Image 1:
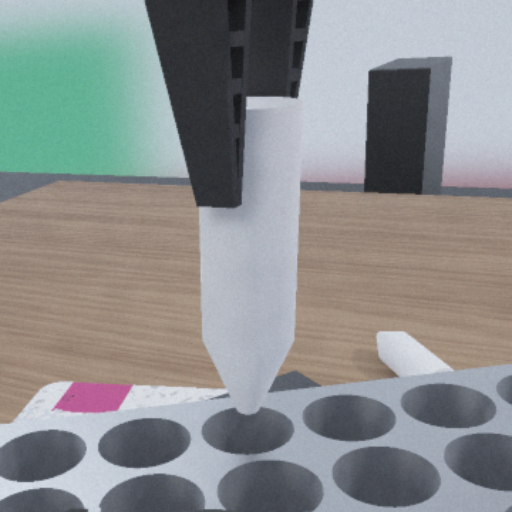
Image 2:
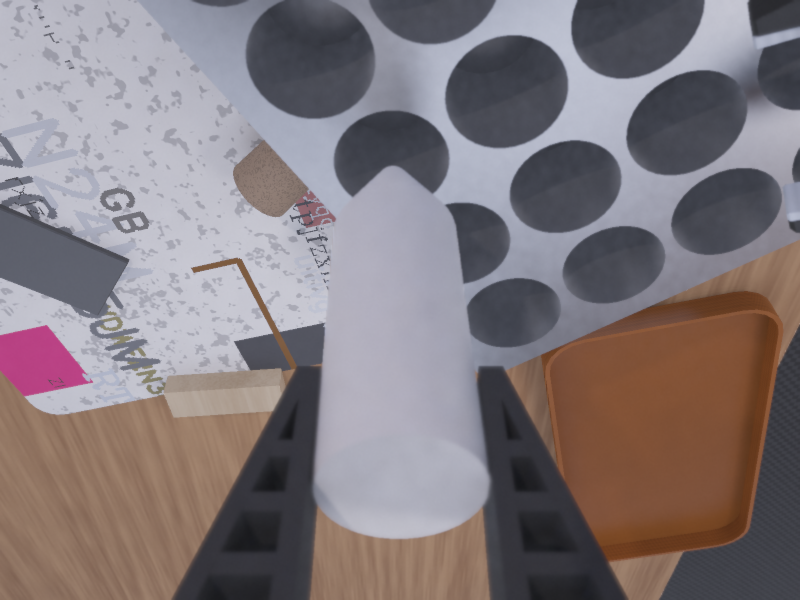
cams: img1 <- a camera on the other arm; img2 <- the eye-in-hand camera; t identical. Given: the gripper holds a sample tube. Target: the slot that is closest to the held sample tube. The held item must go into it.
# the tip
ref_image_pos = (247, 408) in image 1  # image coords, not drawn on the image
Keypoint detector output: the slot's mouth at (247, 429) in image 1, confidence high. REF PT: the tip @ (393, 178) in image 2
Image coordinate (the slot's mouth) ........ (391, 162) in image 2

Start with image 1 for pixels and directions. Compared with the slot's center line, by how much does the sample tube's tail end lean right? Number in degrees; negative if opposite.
2
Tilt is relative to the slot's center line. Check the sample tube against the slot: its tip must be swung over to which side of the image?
Right
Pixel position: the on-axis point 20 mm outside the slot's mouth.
(245, 372)
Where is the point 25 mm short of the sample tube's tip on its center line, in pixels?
(248, 335)
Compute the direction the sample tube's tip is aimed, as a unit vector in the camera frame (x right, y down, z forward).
[0.03, 0.89, 0.45]
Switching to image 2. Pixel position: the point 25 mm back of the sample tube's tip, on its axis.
(394, 239)
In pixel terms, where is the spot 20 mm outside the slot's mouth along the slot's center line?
(394, 210)
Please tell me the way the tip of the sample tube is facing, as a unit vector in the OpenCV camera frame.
[-0.02, -0.66, 0.75]
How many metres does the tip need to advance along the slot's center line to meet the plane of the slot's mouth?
0.0074 m
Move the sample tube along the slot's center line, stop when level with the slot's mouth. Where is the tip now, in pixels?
(392, 161)
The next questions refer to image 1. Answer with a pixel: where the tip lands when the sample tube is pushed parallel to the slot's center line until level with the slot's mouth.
(248, 429)
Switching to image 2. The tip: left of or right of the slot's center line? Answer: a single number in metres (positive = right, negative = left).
0.0001
